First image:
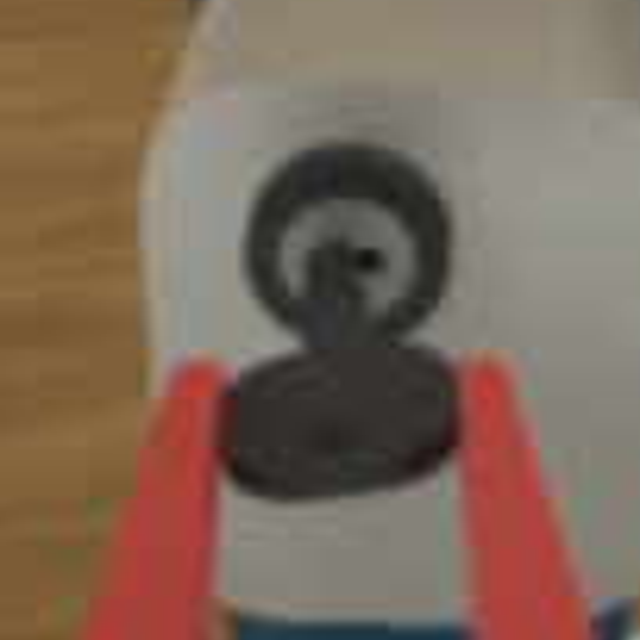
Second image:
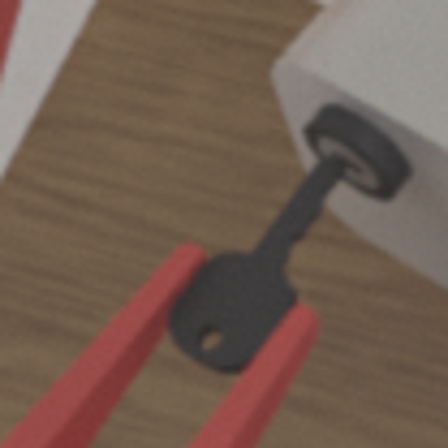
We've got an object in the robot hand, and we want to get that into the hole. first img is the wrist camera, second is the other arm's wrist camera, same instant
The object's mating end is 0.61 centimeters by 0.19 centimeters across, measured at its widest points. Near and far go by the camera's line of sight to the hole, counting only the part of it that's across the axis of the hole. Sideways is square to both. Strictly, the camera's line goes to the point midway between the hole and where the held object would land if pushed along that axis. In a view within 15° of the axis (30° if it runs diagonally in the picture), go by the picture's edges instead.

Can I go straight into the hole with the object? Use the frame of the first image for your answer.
Not yet. Swing the object's back end 4 degrees left, pivoting on its tip. Twist it 7 degrees clockwise, as seen from its back end. Move the object 0.9 mm right and 1.4 mm away from the camera. Then push it straight in.

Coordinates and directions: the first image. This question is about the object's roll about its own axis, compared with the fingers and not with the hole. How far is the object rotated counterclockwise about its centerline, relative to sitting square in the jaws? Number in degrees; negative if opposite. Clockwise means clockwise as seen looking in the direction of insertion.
+7
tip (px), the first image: (339, 245)
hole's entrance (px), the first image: (347, 260)
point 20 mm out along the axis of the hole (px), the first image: (333, 368)
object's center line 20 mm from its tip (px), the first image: (339, 353)
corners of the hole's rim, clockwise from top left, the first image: (310, 247), (384, 249), (384, 272), (311, 271)
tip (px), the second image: (342, 158)
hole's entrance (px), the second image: (348, 163)
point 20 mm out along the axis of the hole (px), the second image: (271, 259)
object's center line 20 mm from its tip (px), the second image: (271, 257)
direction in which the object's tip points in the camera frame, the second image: [0.50, -0.72, 0.49]
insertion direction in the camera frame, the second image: [0.55, -0.69, 0.46]
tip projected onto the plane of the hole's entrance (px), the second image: (343, 157)
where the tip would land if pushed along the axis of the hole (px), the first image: (339, 244)
